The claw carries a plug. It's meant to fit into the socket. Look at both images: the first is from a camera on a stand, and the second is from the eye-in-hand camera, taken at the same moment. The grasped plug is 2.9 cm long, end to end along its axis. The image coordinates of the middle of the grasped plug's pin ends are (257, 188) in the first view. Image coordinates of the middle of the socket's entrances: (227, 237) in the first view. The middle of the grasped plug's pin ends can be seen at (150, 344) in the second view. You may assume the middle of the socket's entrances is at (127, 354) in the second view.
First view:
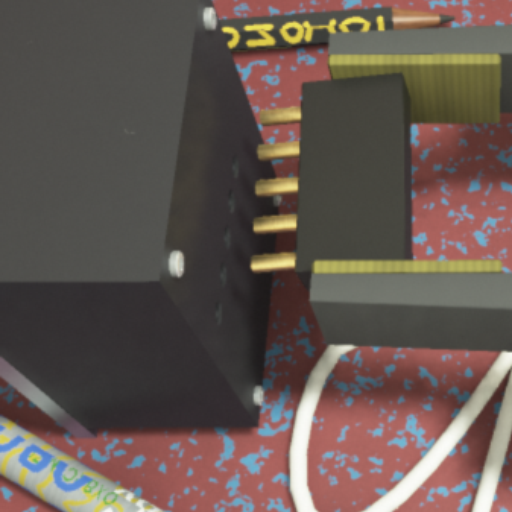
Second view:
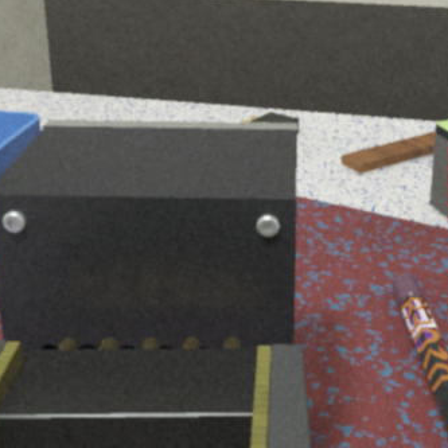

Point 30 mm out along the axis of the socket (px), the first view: (380, 236)
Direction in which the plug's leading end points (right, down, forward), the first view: [-0.99, 0.09, 0.08]
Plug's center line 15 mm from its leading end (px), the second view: (139, 388)
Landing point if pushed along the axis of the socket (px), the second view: (156, 324)
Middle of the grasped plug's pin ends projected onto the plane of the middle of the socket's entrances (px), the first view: (222, 189)

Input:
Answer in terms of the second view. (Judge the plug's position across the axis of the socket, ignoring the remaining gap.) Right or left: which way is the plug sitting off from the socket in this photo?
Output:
right

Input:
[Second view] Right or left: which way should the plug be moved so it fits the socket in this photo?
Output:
left

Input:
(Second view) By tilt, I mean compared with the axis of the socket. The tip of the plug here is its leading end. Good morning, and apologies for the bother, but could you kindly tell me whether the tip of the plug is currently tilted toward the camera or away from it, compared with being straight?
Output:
Away

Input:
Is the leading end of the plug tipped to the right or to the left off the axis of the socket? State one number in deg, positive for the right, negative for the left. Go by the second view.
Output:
-0.5

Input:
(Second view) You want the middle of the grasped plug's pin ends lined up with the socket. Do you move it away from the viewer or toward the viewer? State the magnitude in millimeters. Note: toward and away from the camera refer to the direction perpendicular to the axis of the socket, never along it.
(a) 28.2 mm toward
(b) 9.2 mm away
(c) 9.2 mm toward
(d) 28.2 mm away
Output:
b

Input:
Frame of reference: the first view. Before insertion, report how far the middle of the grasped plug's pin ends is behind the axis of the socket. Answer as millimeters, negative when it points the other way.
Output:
-3.7

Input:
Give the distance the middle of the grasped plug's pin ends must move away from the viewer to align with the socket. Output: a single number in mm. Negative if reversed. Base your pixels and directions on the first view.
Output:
3.7

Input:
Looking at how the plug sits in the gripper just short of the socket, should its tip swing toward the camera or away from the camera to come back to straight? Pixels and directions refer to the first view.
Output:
Its tip should swing 4.1° toward the camera.

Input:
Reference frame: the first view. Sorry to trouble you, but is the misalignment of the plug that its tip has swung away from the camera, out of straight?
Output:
Yes
